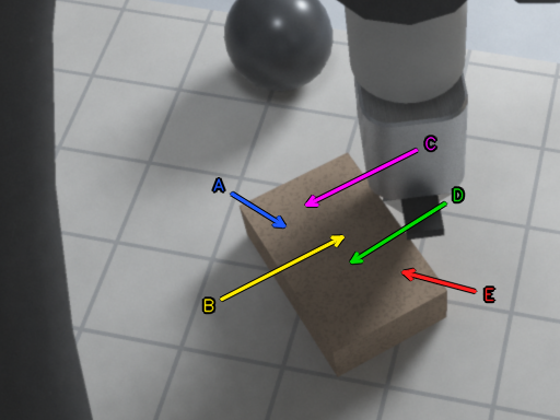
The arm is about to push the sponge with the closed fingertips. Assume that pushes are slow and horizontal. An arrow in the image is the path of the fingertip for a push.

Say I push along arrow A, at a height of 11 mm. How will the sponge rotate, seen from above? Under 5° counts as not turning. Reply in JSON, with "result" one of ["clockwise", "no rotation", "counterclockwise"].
{"result": "no rotation"}
